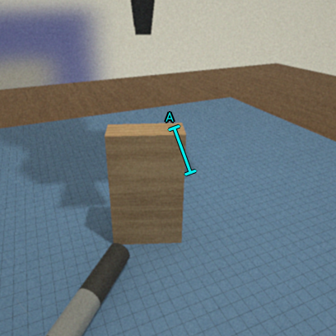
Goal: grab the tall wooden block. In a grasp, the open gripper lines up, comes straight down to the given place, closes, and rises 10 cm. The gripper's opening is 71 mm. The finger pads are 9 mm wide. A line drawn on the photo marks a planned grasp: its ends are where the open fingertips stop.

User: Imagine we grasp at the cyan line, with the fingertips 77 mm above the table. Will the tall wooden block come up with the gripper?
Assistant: Yes.
